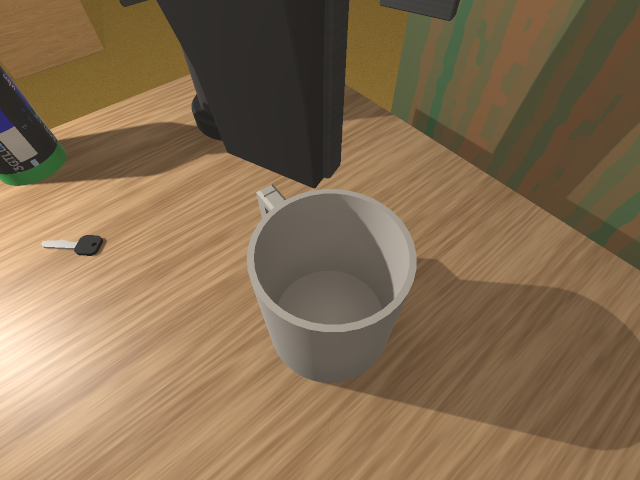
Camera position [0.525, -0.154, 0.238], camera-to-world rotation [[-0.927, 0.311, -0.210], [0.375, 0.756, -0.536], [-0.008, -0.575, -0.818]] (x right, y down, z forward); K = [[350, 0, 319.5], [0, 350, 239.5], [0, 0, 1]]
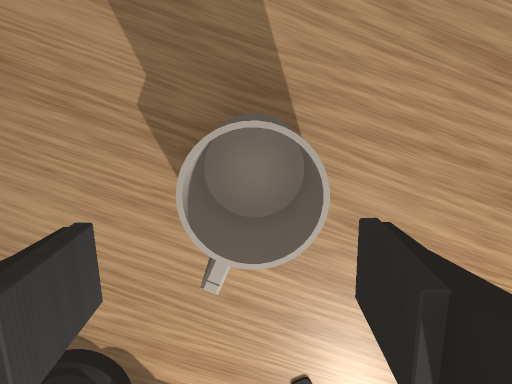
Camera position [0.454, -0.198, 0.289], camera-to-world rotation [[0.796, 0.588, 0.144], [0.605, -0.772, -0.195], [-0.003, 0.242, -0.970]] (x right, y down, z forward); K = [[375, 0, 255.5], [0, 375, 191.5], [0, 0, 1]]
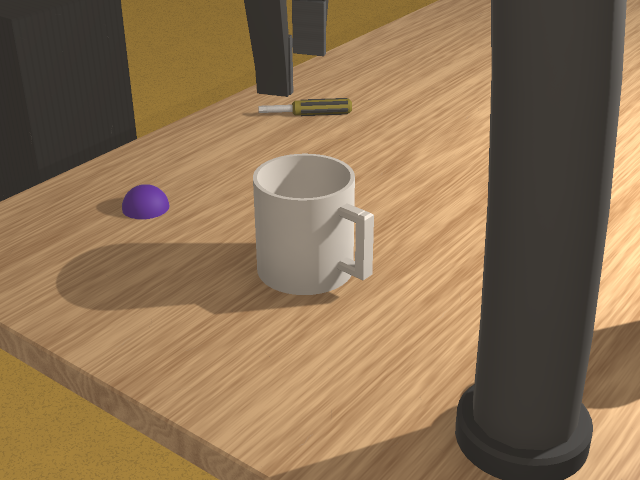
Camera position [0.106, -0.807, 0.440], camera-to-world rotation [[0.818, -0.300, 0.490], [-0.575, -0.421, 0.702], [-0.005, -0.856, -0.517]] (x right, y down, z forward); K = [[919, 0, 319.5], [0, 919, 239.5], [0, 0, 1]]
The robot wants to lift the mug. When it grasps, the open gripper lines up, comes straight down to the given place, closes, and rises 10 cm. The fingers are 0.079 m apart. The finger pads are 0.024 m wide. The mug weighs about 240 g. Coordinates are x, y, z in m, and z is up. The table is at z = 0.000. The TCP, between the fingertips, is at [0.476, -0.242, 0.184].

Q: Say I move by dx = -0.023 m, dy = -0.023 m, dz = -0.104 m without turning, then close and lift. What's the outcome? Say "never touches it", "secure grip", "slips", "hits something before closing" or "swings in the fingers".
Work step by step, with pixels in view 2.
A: Open fingertips: [117, 194] and [253, 191]
Their height above the table: 0.079 m
Way in: clear.
The fingers overlap it by 0.012 m from their tips.
Width at the pads: 0.005 m
Once gripped, the pads press on it about 10° from head-on.
Weight: about 240 g
Center of mass: [250, 186], 0.038 m horizontally from the middle of where it's gripped
The pads can hold that.
Answer: secure grip

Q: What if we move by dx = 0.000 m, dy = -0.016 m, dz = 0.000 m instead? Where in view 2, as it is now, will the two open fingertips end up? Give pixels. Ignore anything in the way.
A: [72, 300] and [323, 296]

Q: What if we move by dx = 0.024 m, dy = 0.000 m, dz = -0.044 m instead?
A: [187, 250] and [371, 247]

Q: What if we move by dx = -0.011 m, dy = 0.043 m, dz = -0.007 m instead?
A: [151, 127] and [418, 122]

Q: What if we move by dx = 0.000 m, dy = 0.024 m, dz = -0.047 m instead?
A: [175, 172] and [365, 169]

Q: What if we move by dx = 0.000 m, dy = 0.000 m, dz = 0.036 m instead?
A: [29, 335] and [400, 330]

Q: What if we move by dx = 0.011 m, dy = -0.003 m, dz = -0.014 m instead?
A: [139, 269] and [366, 266]
